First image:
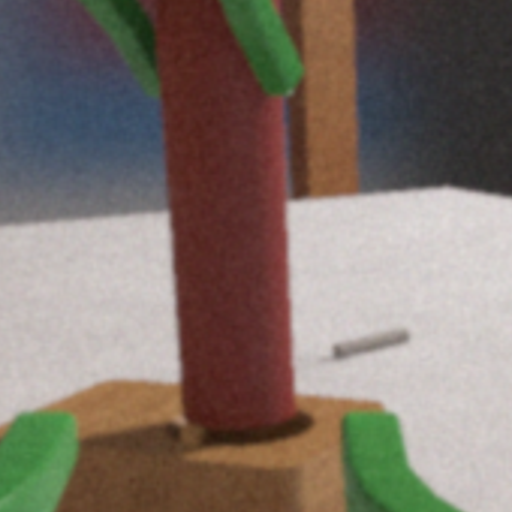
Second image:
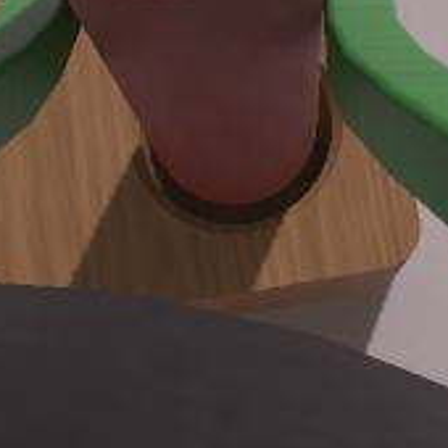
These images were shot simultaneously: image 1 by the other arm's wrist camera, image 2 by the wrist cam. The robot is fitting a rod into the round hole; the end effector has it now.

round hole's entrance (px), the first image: (240, 424)
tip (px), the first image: (239, 412)
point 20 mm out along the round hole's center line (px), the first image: (235, 340)
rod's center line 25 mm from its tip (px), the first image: (233, 306)
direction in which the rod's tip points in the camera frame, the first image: [0.04, 0.96, 0.27]
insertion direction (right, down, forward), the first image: [0.04, 0.96, 0.27]
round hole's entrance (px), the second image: (235, 125)
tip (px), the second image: (234, 122)
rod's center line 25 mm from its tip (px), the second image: (226, 88)
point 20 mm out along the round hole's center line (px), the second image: (229, 100)
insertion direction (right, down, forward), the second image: [0.00, 0.31, 0.95]
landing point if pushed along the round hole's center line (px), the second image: (235, 125)
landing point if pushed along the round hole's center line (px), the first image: (240, 424)
